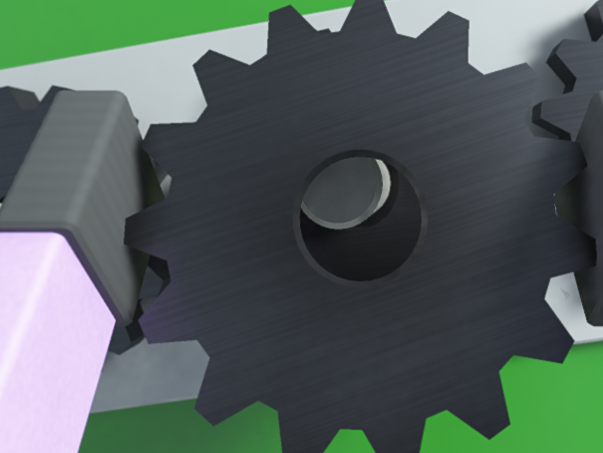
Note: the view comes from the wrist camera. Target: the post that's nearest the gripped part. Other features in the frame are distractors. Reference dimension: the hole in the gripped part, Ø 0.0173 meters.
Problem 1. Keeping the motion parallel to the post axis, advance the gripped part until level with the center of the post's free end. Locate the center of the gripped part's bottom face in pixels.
(362, 216)
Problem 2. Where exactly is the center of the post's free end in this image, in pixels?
(337, 183)
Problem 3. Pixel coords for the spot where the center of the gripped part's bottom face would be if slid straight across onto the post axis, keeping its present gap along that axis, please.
(334, 183)
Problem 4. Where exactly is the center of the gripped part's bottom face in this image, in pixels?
(360, 217)
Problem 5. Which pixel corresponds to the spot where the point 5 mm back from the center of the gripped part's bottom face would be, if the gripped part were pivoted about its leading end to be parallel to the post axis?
(357, 220)
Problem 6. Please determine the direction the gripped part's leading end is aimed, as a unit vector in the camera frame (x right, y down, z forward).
[0.01, 0.21, 0.98]
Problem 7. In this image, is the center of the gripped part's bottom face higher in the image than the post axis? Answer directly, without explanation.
No
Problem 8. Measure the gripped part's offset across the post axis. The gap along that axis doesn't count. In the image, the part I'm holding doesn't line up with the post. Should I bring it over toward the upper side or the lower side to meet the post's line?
upper
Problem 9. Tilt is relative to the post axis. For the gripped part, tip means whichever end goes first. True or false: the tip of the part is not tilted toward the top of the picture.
True
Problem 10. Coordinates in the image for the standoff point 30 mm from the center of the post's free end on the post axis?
(301, 185)
